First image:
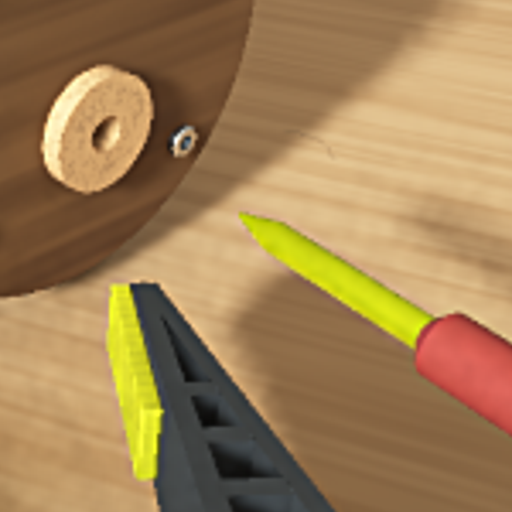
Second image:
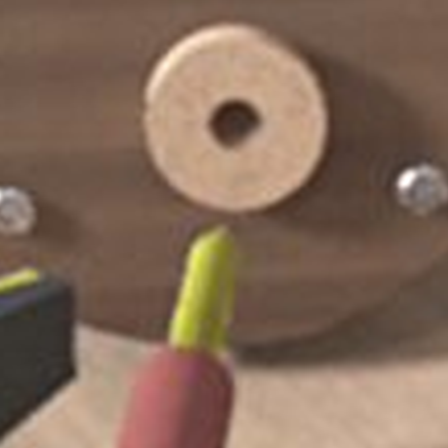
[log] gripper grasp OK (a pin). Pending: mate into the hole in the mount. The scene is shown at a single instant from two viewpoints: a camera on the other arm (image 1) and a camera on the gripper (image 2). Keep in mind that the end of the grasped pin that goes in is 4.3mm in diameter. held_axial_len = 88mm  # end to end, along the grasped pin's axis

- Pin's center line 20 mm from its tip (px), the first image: x=354, y=287
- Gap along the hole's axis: 26.8 mm
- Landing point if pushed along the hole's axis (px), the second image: x=222, y=125
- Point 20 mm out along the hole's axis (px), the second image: x=237, y=200
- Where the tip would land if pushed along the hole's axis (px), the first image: x=99, y=136
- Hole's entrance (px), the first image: x=106, y=134
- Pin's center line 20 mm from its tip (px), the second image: x=201, y=321
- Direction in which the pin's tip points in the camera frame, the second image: [0.07, -0.51, 0.85]
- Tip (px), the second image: x=223, y=229
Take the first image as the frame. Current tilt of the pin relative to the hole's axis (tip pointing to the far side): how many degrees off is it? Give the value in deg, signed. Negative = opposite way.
4.7
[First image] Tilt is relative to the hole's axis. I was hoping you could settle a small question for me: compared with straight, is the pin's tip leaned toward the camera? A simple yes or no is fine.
No
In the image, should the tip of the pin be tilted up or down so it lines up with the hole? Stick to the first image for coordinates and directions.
down
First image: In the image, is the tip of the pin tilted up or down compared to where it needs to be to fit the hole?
up
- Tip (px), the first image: x=239, y=214
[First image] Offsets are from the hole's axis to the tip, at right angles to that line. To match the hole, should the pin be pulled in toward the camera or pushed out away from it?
Pushed out
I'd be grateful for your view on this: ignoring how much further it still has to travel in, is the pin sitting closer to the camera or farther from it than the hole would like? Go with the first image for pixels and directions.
closer
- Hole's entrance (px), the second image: x=235, y=124
